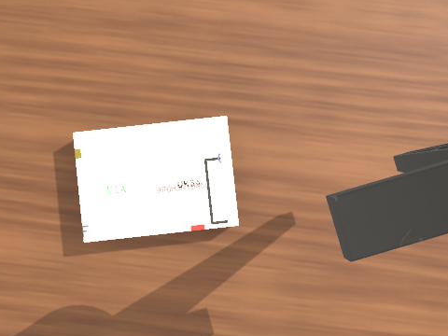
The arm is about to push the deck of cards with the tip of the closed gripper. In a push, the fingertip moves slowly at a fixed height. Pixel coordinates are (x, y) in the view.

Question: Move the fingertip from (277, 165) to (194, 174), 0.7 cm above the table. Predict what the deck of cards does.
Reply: It slides along with almost no turn.
